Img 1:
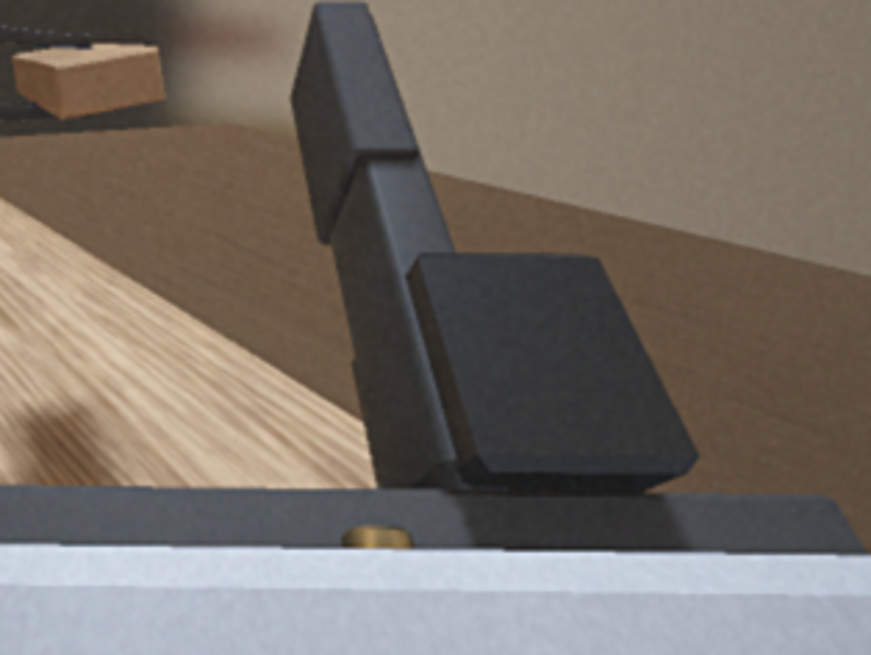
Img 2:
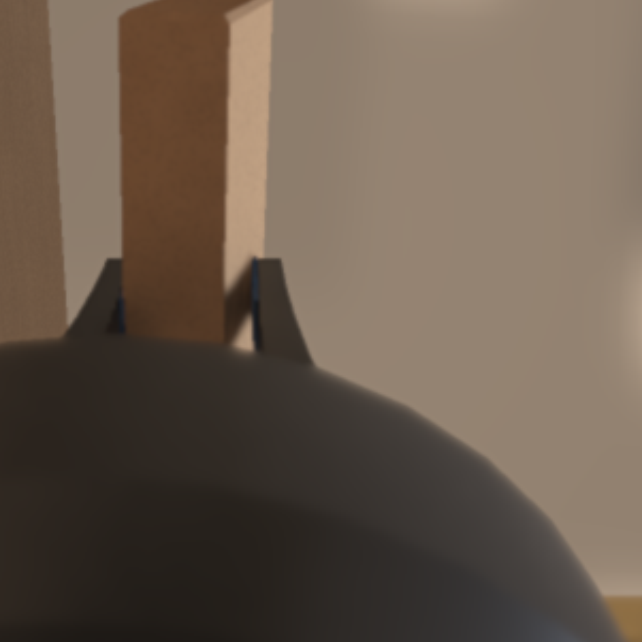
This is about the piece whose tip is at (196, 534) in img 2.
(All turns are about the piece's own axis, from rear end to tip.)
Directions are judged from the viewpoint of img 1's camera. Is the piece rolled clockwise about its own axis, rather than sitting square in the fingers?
No
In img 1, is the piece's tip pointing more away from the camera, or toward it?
Toward
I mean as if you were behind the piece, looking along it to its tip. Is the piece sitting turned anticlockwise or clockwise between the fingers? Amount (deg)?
Clockwise, 12°
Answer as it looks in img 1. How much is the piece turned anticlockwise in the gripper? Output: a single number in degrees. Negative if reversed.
12
